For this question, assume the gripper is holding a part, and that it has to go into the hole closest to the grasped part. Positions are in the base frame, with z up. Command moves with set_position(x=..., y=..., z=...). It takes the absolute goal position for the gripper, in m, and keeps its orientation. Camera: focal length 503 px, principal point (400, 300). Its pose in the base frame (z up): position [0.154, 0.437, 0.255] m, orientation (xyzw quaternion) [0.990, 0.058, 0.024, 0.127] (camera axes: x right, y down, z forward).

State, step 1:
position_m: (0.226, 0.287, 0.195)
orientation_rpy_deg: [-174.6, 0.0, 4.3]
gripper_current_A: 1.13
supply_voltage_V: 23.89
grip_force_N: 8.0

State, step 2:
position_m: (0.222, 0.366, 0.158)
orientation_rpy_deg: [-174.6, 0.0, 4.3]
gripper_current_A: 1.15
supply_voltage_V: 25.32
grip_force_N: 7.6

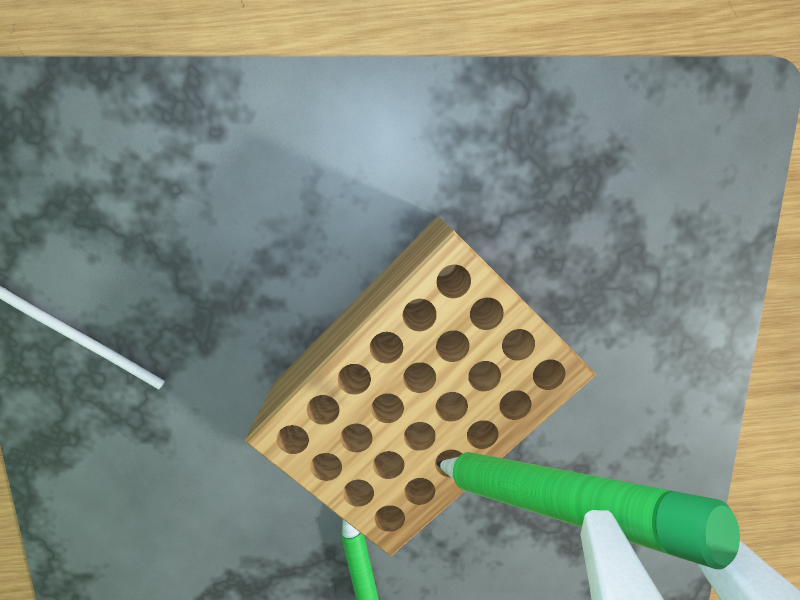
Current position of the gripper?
(0.222, 0.366, 0.158)
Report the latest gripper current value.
1.15 A
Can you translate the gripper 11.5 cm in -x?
set_position(x=0.107, y=0.366, z=0.158)
